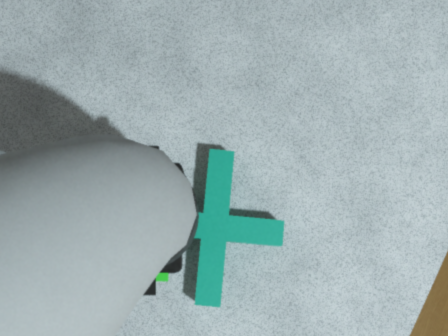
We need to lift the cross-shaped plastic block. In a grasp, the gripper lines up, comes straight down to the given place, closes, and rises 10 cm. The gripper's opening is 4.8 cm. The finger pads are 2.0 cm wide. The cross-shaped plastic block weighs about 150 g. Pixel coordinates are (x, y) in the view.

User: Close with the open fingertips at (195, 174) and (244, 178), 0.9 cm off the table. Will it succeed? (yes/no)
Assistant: yes
